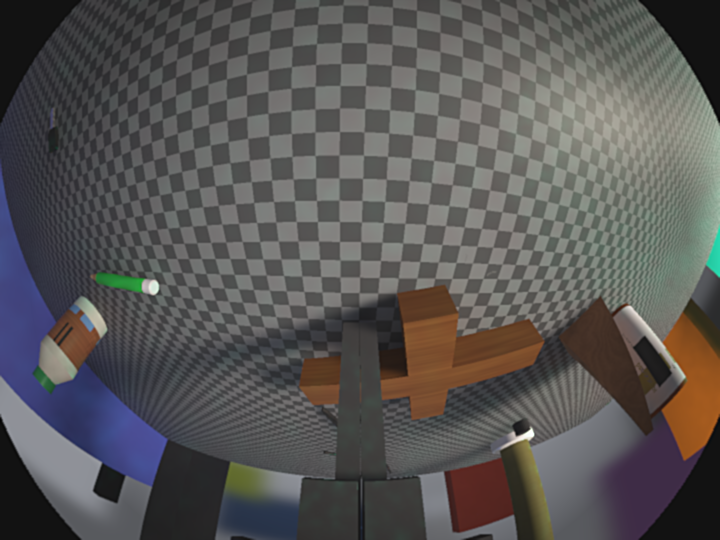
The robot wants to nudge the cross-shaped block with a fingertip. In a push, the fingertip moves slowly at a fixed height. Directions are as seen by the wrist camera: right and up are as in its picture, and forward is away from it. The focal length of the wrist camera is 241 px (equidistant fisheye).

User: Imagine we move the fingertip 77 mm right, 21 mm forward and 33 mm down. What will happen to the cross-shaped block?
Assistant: It slides, and turns clockwise by about 20° (seen from above).

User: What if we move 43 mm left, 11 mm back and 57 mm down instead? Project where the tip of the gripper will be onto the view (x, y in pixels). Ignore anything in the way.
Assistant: (289, 421)

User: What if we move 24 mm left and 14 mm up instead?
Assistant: (317, 309)
